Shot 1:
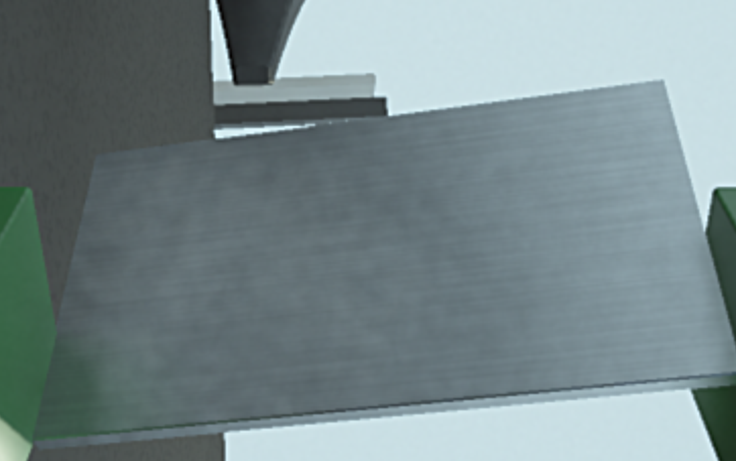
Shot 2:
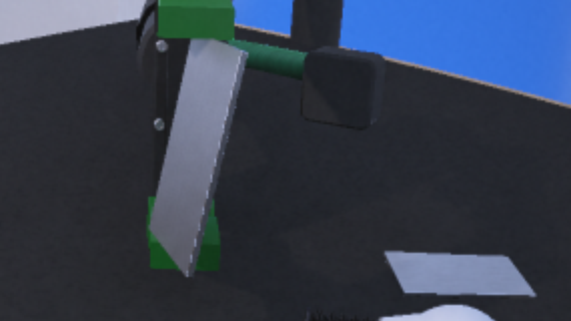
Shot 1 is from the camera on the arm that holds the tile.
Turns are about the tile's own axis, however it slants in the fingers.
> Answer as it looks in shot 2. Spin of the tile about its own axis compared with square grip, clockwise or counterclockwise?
clockwise
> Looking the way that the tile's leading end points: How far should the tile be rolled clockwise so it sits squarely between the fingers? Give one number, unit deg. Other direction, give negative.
+11
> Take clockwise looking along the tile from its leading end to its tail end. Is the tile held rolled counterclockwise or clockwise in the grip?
clockwise
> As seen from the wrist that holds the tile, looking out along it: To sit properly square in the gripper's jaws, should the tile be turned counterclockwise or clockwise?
clockwise
